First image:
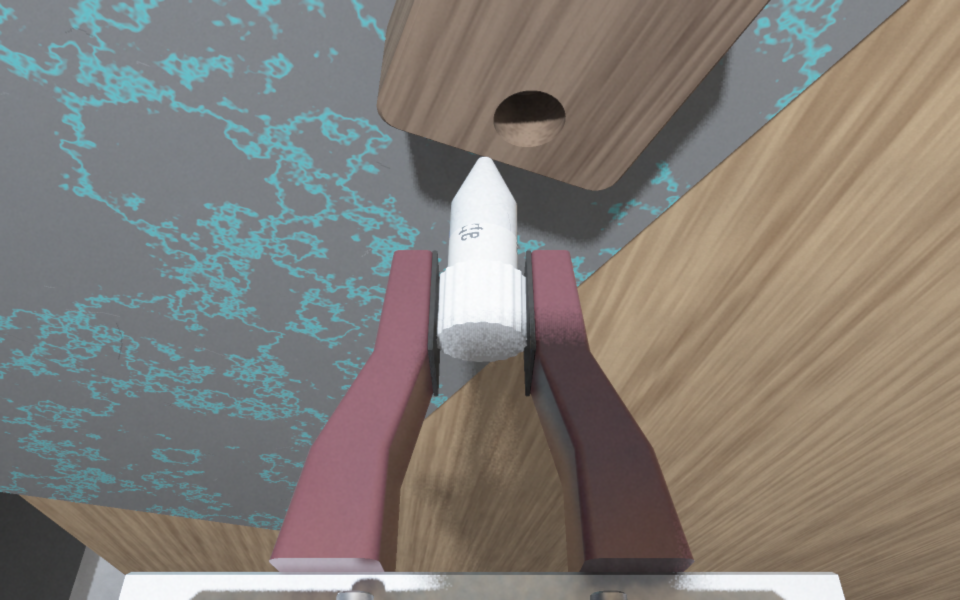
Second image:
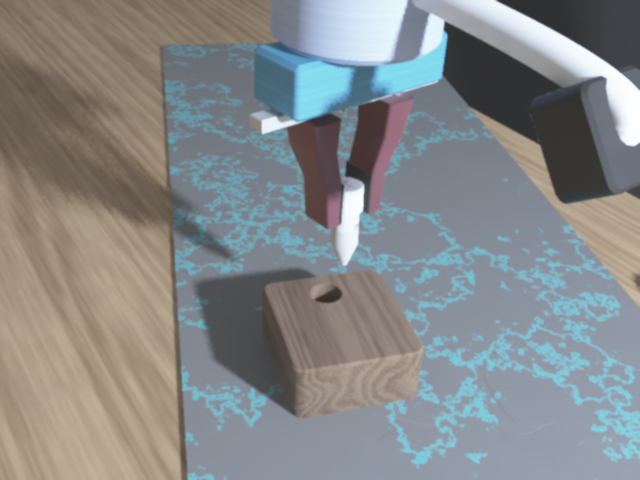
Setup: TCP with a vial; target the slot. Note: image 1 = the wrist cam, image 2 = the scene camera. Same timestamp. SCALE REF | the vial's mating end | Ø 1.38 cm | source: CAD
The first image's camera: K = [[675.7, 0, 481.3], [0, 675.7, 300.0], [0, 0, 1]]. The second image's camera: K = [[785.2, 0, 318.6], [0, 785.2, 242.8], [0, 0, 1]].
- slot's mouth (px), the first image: (529, 119)
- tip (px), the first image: (485, 162)
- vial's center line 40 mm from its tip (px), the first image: (481, 324)
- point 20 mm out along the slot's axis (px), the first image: (533, 182)
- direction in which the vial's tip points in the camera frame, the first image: [0.02, -0.87, 0.49]
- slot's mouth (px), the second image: (325, 293)
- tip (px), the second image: (343, 263)
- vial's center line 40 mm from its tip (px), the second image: (345, 191)
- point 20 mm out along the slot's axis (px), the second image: (327, 260)
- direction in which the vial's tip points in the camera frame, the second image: [-0.01, 0.88, 0.48]
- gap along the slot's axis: 14.2 mm
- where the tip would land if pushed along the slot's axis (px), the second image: (341, 286)
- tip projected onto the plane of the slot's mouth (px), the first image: (484, 118)
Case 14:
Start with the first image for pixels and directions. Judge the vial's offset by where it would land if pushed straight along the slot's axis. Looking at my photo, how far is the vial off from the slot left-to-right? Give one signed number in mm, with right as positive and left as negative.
-10.2 mm
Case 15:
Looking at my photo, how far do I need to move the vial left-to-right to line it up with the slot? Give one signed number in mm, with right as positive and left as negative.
+10.2 mm
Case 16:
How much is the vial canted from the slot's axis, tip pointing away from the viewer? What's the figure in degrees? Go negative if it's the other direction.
-5
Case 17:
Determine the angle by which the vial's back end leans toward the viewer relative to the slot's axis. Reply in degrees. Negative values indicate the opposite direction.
-5
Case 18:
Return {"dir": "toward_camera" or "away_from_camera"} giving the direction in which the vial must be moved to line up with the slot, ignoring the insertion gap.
{"dir": "away_from_camera"}
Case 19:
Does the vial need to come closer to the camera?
No.
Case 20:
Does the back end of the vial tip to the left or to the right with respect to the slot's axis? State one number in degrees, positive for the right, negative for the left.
-1
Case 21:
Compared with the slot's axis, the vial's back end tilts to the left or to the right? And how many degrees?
left, 1°
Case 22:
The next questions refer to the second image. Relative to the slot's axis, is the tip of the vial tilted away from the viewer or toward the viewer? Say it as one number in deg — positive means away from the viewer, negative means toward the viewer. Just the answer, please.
-4
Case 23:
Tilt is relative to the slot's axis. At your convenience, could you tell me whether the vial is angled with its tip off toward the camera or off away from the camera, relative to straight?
Toward
